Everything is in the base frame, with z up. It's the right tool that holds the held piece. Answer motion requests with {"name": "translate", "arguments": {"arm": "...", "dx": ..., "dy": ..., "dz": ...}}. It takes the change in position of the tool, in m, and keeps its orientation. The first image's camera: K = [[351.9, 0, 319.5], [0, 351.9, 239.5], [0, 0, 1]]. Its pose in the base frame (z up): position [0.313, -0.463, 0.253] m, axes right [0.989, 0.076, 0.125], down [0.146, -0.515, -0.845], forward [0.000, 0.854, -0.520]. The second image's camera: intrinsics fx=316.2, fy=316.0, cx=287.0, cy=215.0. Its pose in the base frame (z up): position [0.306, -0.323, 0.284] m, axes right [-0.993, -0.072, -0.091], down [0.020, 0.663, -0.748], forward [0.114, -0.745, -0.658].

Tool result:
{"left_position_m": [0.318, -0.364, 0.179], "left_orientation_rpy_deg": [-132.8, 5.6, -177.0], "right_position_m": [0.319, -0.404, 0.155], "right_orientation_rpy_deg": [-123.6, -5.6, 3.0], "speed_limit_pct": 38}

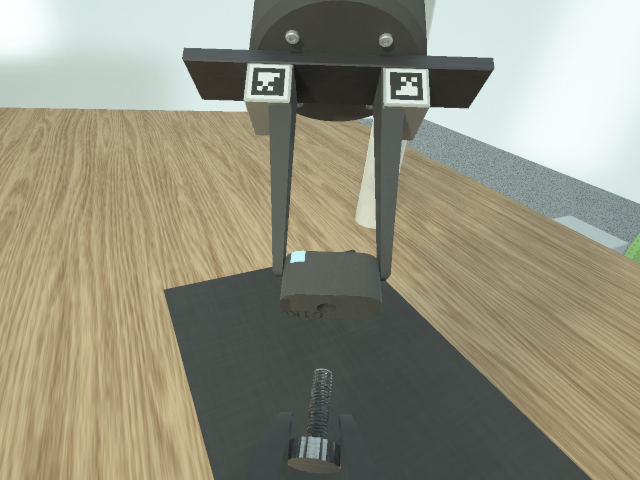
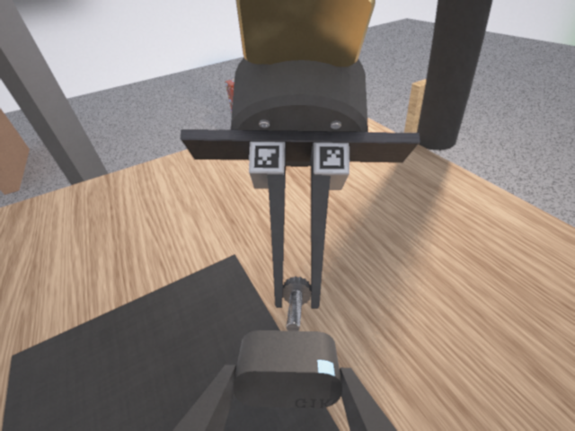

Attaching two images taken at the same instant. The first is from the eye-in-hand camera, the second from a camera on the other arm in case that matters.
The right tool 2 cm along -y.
{"name": "translate", "arguments": {"arm": "right", "dx": 0.000, "dy": -0.020, "dz": 0.000}}
